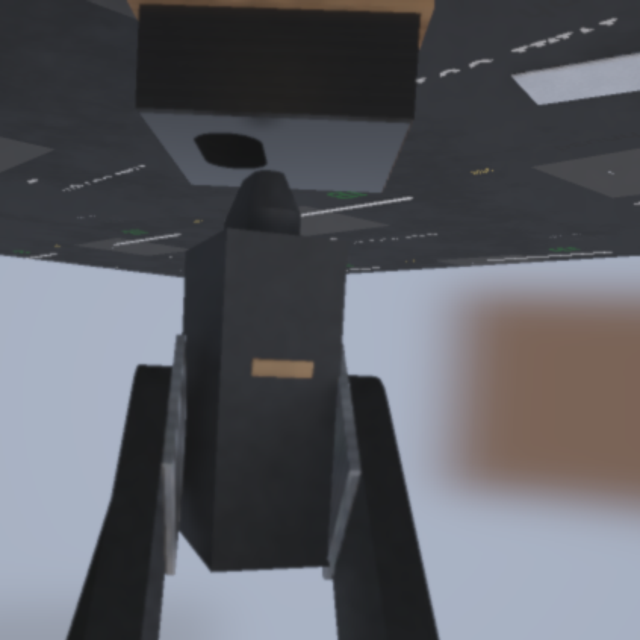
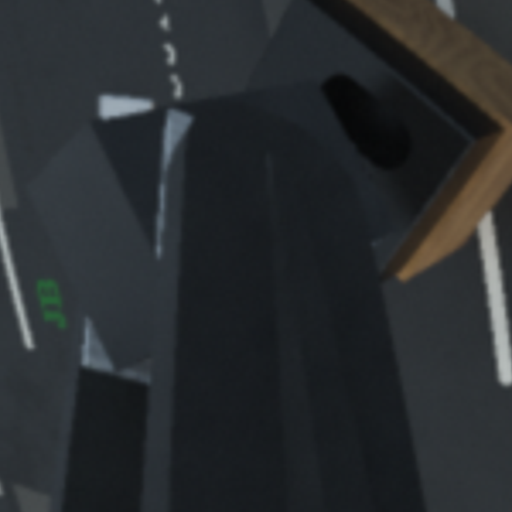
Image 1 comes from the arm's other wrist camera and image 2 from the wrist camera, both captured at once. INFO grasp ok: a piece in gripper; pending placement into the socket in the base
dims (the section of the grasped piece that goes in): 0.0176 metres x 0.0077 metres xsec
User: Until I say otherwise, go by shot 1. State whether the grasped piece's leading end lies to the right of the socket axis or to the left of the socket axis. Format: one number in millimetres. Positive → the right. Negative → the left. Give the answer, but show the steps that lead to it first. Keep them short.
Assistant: Tip at [263, 177], socket at [232, 152]
Gap along the axis ≈ 4.4 mm
Pushed straight in, it lands at [264, 145]
Its miss has a component of 31.8 px to the right
Scale that way ≈ 7.13 px/mm
Offset = 31.8 / 7.13 = 4.5 mm
=> 4.5
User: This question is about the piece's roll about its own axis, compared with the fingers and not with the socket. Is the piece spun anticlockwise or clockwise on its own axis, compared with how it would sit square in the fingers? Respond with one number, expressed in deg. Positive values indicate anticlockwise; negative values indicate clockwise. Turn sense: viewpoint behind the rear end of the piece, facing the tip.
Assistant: -14
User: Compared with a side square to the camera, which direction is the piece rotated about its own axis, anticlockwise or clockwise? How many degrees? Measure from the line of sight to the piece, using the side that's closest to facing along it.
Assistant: clockwise, 17°
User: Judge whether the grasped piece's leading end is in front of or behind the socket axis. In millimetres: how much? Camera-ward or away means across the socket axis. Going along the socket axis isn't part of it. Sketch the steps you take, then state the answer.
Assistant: Shot 1: tip at [263, 177], socket at [232, 152]
Shot 2: tip at [352, 167], socket at [362, 121]
Let g be the gap along the axis, d the offset away from shot 1's camera, and s the offset to the right in shot 1
s ≈ 4.5 mm
In shot 1 it looks 3.0 mm out along the axis: 0.97 g + 0.25 d - 0.01 s = 3.0
In shot 2 it looks 6.5 mm across the axis (down is positive): -0.84 d + 0.54 s = 6.5
Solving: g = 4.4 mm, d = -4.8 mm
=> in front, 4.8 mm
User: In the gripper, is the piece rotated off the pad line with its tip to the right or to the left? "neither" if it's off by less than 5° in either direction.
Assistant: neither
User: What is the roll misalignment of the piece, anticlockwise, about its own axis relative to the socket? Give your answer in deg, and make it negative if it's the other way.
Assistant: -21
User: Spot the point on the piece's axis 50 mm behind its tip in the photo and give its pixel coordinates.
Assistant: [245, 535]
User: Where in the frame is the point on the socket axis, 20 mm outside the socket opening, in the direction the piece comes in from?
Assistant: [225, 293]
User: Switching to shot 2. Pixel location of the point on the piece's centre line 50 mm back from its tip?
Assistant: [110, 250]
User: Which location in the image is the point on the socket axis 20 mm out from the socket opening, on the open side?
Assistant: [288, 141]
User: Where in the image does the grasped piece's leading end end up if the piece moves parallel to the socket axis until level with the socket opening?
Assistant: [367, 162]
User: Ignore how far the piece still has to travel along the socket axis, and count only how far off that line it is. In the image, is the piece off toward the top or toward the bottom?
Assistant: Bottom
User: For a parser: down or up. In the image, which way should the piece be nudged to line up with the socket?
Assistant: up
